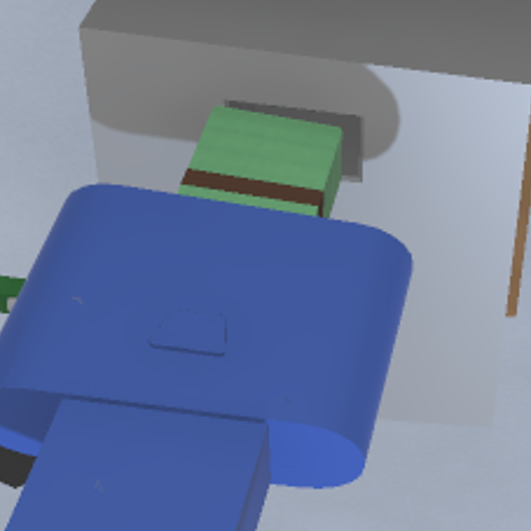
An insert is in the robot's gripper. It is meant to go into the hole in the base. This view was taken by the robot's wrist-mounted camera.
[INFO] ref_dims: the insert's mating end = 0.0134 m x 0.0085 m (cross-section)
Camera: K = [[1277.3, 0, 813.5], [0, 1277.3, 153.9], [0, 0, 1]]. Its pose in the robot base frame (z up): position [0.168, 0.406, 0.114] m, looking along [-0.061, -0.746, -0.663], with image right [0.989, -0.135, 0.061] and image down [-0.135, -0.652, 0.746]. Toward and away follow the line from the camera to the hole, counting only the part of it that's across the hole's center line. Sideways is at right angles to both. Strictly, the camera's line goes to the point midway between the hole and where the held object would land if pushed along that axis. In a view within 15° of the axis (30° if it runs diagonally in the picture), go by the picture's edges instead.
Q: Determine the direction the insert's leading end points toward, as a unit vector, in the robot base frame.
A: [0.05, -0.01, -1.00]
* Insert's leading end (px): (280, 140)
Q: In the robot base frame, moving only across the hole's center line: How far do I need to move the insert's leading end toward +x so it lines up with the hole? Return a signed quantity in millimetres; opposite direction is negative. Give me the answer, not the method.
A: 0.9
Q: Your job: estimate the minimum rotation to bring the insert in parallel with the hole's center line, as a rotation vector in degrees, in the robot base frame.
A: [-9, 7, -1]
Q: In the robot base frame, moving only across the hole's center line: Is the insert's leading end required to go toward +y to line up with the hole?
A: No
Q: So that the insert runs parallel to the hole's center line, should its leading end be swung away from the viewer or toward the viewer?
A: Away
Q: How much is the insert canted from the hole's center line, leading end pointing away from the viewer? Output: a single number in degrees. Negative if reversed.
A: -11
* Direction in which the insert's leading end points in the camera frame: [-0.01, -0.74, 0.67]
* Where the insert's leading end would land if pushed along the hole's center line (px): (282, 134)
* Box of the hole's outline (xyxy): [228, 103, 359, 179]
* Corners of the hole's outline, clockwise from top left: (228, 103), (359, 118), (358, 179), (231, 166)
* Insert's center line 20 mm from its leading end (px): (227, 287)
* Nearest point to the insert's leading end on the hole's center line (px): (293, 148)
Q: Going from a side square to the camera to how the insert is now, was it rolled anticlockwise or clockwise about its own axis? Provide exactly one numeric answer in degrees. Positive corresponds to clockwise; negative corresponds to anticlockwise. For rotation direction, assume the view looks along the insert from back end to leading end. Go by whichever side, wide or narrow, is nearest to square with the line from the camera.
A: -13
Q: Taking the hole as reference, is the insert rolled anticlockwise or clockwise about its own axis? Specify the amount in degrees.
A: 2° clockwise
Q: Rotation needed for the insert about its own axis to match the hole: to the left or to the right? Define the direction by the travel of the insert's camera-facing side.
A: Left
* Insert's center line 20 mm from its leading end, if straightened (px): (235, 263)
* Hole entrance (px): (295, 142)
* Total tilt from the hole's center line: 11°
